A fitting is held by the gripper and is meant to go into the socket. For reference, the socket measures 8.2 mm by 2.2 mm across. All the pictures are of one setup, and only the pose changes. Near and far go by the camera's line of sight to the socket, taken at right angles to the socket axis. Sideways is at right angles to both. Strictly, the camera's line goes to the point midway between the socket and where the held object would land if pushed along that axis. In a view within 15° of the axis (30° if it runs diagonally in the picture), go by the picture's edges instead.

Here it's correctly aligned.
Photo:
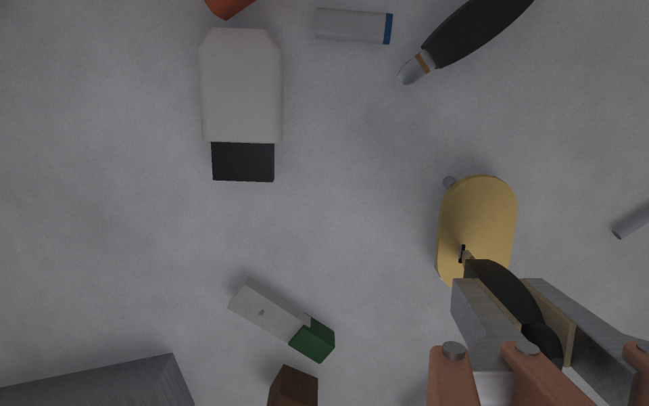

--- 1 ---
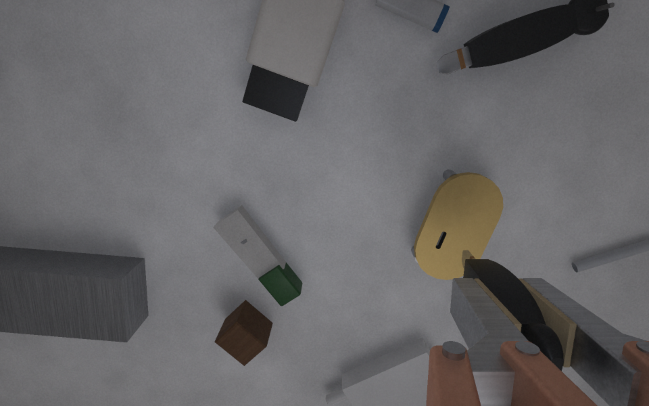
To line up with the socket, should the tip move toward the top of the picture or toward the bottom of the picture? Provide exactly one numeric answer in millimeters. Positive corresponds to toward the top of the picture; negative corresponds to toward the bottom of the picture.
-0.1

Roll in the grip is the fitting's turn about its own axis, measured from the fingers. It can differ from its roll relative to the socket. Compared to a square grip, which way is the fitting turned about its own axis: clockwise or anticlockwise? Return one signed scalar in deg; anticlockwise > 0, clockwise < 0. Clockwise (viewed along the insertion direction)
0.0

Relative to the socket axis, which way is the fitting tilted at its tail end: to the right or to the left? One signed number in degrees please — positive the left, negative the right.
-1.6

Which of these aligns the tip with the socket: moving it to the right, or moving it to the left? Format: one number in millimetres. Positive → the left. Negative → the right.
4.6

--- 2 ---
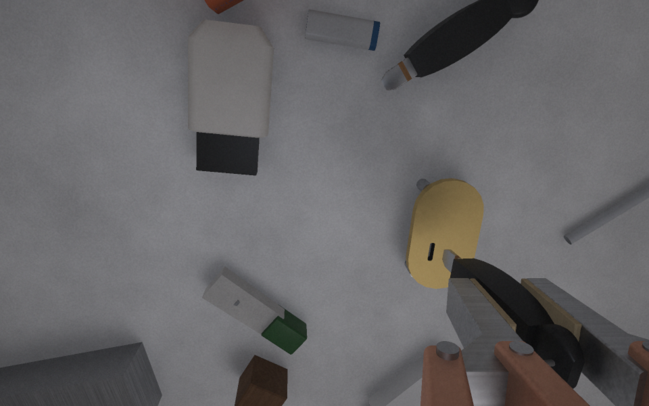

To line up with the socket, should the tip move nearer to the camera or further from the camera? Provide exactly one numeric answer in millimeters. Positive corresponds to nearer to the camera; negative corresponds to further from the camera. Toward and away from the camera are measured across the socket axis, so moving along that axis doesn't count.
-3.1

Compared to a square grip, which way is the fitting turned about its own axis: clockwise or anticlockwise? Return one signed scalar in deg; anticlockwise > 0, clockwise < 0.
-4.2

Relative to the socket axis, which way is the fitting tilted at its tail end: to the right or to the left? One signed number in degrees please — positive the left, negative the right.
-5.4

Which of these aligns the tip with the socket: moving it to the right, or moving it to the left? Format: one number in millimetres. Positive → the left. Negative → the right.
3.3

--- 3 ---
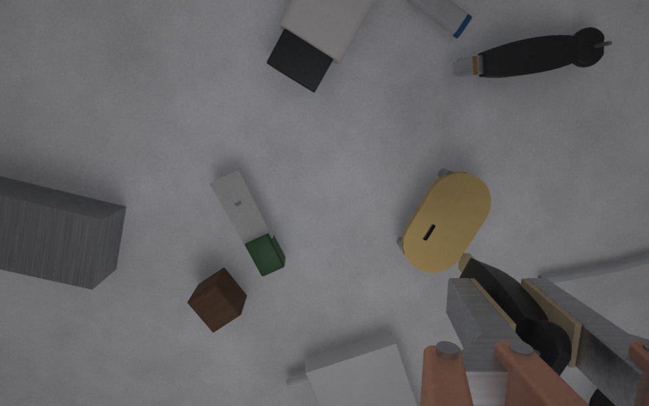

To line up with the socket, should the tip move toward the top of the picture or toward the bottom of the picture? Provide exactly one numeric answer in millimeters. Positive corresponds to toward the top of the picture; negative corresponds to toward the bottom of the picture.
2.9

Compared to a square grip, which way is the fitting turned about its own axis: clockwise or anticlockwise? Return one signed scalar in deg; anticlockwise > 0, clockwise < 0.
-22.8

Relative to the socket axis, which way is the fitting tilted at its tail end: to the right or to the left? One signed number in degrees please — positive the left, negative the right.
1.5

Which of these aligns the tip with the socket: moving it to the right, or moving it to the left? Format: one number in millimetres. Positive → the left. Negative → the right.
5.7

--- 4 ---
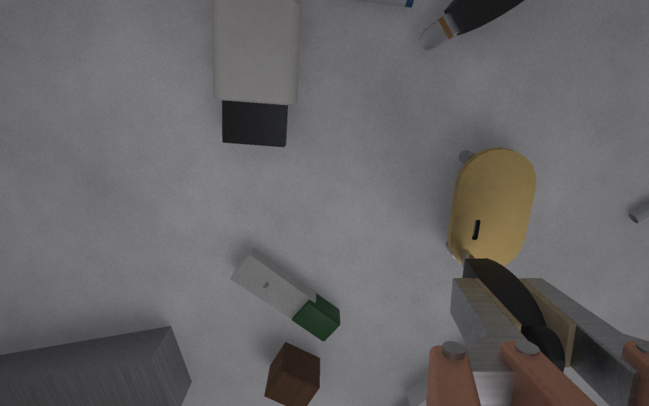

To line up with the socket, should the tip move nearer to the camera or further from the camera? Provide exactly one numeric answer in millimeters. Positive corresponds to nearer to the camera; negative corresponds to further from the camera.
4.5

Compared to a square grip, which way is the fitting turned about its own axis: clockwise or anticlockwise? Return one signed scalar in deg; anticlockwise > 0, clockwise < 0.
0.0

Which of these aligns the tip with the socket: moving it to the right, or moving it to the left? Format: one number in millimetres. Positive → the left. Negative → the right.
-9.9

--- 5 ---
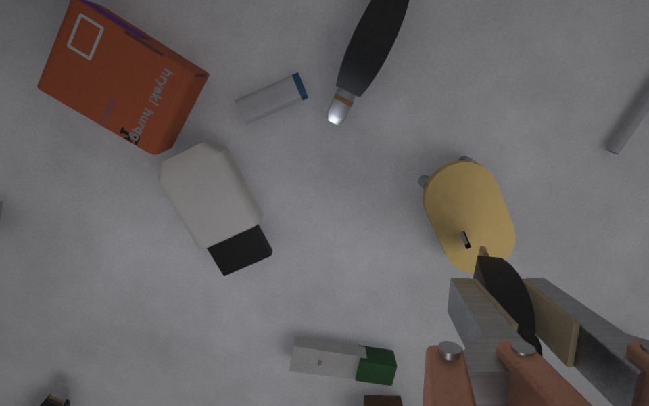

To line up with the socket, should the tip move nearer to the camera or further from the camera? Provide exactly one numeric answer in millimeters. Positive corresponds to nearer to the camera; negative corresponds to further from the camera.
3.8

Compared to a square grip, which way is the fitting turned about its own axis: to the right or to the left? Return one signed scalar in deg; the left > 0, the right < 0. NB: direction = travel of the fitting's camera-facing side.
-1.6

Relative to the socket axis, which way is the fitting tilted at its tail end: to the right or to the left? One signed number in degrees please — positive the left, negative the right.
10.3

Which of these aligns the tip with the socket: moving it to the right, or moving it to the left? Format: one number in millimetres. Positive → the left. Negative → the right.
1.6

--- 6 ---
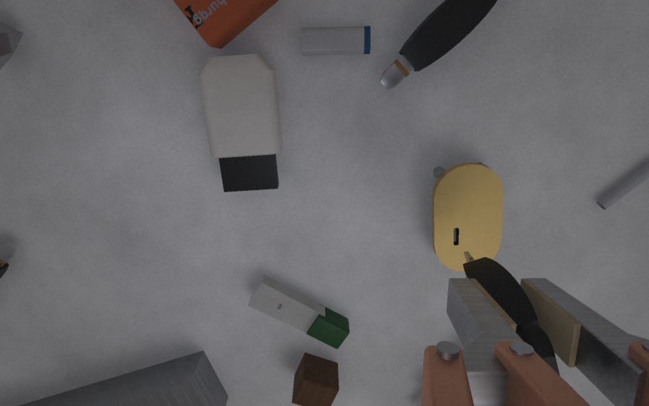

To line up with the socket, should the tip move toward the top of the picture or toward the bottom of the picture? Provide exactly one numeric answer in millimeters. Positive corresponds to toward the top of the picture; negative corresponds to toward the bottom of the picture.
1.2

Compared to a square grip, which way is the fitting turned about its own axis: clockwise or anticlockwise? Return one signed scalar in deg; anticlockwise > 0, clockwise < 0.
20.6

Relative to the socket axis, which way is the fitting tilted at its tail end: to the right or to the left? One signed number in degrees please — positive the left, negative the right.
1.7

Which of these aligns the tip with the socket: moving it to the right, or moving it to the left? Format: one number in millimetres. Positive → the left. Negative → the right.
-1.3
